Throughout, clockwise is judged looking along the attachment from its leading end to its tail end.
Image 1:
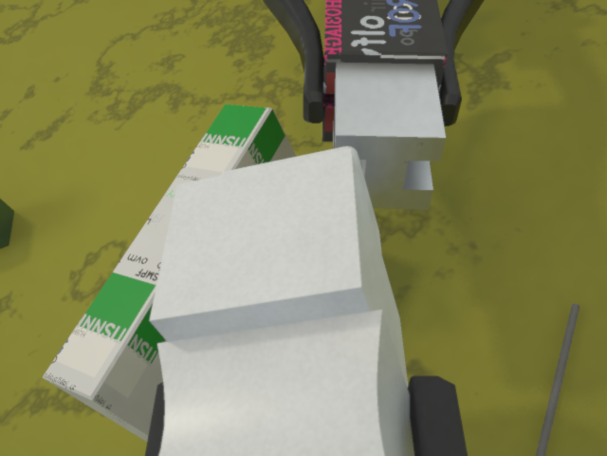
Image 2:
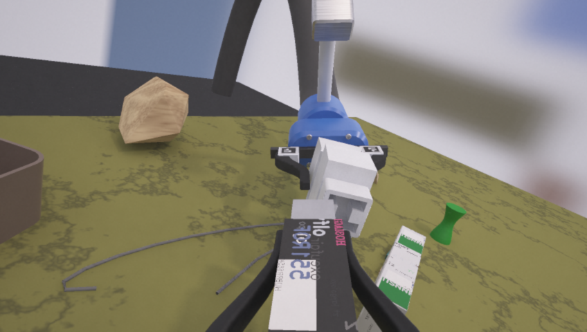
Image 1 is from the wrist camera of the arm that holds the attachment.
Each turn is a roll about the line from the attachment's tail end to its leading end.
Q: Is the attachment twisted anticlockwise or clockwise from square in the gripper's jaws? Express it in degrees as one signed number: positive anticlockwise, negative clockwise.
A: -15

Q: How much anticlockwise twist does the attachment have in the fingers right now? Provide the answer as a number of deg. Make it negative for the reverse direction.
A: -15
